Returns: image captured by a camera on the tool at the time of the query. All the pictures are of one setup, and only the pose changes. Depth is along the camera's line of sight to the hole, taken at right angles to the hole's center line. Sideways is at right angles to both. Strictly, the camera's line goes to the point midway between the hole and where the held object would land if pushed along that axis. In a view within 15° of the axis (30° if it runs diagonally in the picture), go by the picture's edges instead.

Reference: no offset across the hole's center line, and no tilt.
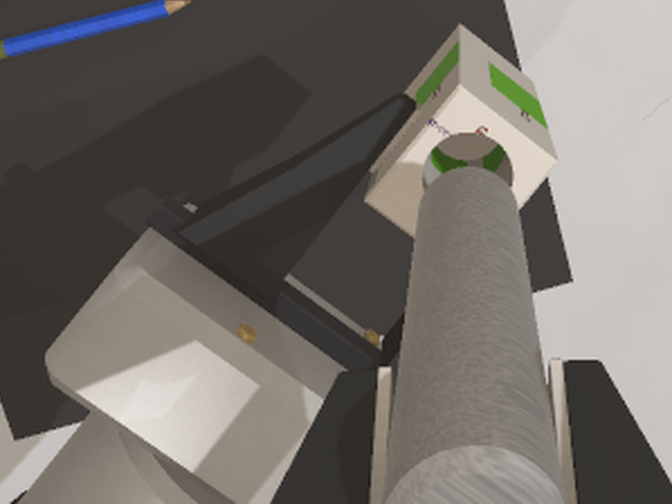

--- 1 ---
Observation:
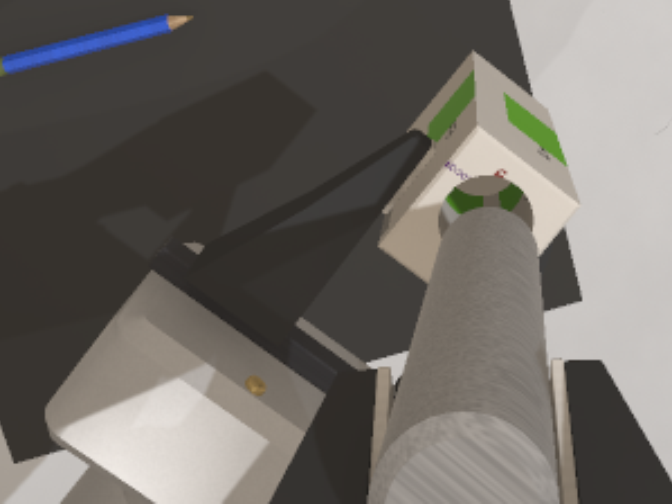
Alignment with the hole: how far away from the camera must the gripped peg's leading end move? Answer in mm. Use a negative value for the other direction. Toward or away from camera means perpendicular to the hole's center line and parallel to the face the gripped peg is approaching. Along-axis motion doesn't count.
-2.1

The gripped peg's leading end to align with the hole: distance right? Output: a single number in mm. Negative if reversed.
-0.1

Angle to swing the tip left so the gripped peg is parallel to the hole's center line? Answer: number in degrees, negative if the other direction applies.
3
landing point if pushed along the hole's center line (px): (487, 230)

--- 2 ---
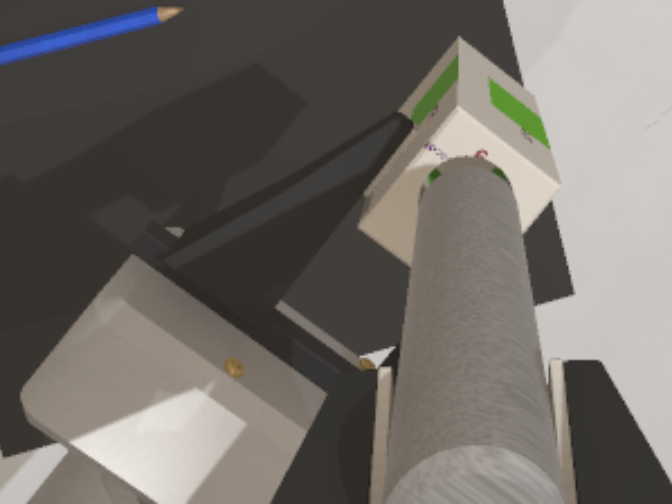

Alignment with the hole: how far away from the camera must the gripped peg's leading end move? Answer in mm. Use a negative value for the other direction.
2.1

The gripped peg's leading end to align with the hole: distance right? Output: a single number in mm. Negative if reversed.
-0.4

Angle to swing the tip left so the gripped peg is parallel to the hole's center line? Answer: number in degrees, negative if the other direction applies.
0
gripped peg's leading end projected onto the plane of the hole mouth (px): (468, 193)

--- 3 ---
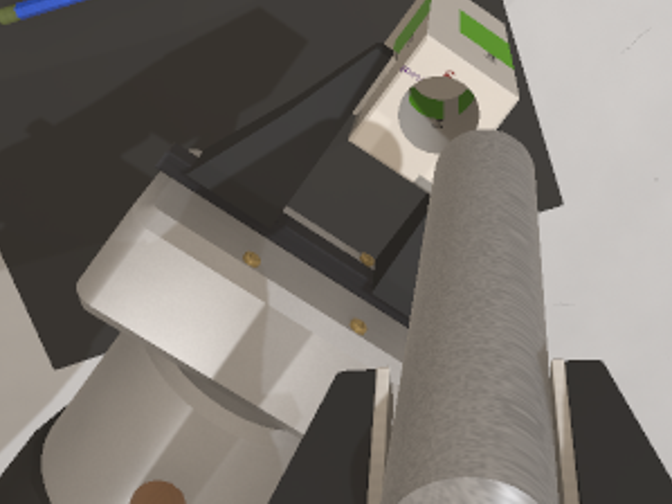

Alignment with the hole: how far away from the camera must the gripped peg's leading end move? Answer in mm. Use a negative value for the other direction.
5.1

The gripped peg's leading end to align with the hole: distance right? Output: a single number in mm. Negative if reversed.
-10.6

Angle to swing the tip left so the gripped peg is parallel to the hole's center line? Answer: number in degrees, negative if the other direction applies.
3
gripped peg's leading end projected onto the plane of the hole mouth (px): (479, 95)

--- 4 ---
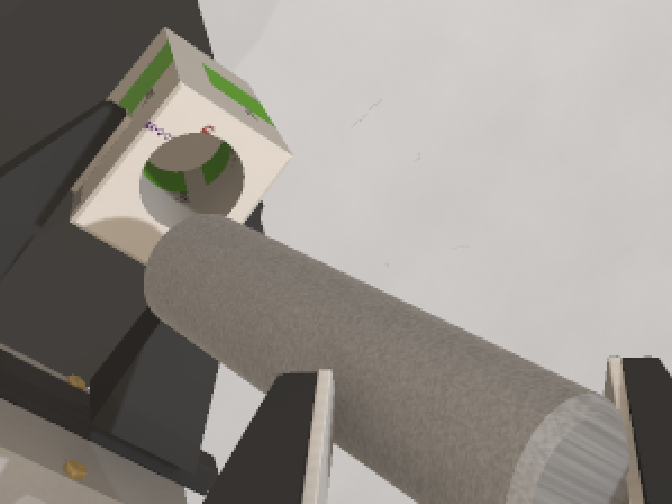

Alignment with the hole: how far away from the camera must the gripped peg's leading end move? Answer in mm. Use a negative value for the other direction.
-8.1

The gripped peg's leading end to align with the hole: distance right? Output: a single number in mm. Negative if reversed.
3.0

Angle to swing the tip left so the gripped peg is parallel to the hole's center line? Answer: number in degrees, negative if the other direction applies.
-22
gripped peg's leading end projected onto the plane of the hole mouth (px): (185, 221)

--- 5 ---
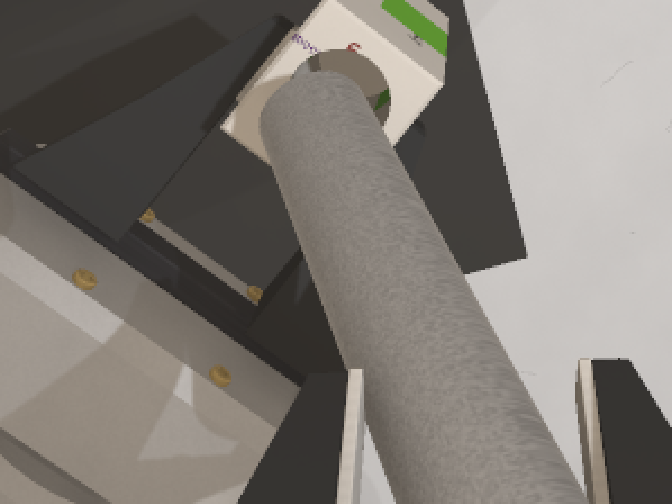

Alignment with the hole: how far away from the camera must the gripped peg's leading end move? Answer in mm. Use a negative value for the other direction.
-2.4

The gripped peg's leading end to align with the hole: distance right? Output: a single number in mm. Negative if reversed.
3.7

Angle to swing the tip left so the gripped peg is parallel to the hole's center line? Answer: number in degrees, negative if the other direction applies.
-30
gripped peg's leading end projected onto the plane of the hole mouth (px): (316, 102)

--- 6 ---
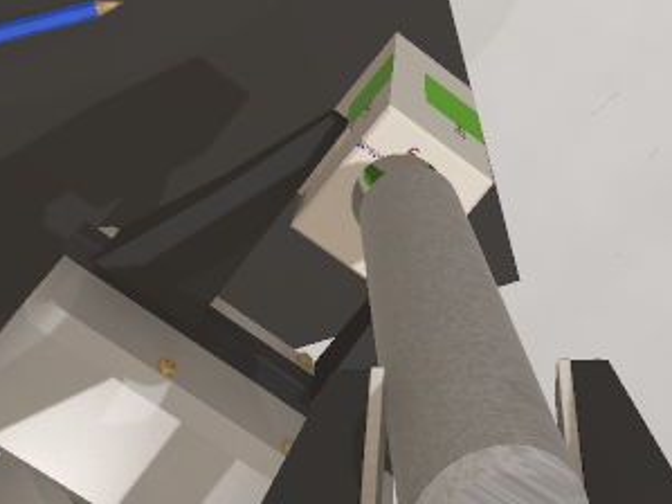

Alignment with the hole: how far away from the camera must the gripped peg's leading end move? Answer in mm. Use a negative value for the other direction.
3.6

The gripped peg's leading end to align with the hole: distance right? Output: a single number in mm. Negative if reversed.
-2.2

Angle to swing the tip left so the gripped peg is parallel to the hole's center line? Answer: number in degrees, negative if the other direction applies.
-6
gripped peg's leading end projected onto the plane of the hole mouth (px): (409, 184)

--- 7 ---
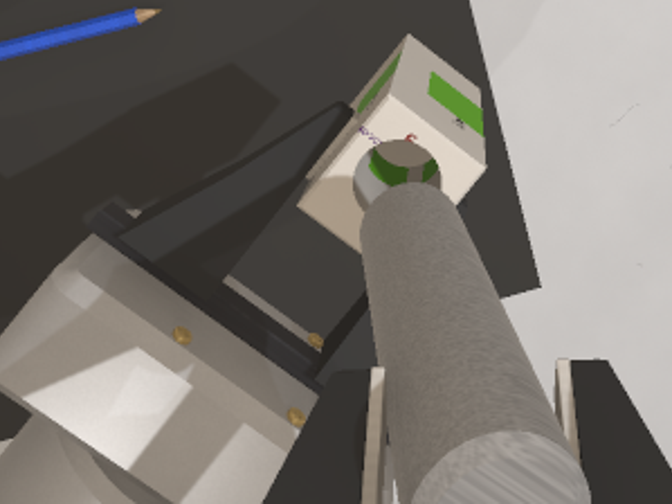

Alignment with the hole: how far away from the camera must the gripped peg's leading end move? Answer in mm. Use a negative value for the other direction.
1.3

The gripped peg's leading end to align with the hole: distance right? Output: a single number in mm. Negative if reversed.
-4.6

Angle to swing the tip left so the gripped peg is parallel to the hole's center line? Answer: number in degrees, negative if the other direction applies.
-8
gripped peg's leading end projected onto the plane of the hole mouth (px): (417, 180)
